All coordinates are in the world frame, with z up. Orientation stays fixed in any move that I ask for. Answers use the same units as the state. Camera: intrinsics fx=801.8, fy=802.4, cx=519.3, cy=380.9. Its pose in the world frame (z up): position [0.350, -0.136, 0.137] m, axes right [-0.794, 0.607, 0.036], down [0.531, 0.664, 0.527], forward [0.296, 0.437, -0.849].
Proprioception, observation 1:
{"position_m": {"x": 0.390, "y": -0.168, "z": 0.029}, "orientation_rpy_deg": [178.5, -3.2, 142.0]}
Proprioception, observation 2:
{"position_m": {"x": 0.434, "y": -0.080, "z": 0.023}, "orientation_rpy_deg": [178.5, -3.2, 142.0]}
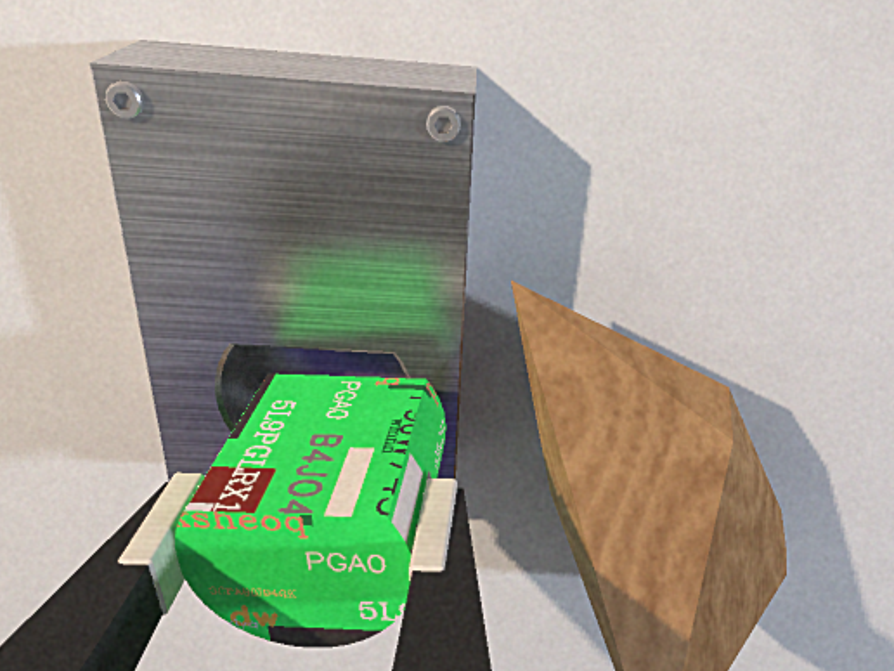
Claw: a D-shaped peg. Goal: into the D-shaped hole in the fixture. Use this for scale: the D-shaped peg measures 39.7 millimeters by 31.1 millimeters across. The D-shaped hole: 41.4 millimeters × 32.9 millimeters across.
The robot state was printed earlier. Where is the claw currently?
{"x": 0.434, "y": -0.080, "z": 0.023}

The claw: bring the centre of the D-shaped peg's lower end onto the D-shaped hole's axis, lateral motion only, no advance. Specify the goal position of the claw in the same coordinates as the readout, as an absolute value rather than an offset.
{"x": 0.441, "y": -0.085, "z": 0.023}
